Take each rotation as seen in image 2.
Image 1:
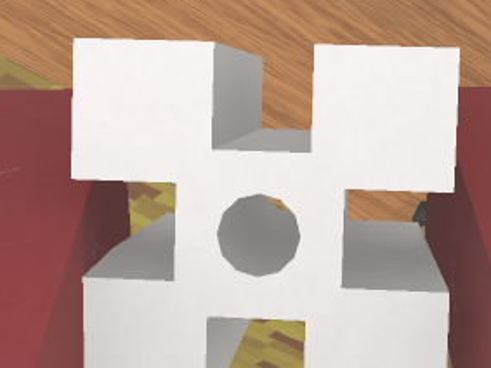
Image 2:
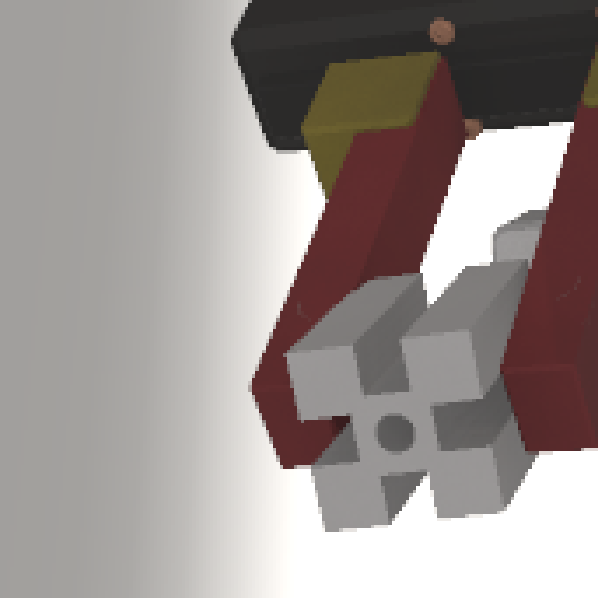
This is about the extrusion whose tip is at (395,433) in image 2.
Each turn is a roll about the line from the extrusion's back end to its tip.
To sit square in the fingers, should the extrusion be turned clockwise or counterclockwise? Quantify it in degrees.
2 deg clockwise

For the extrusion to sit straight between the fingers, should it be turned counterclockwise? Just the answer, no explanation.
No
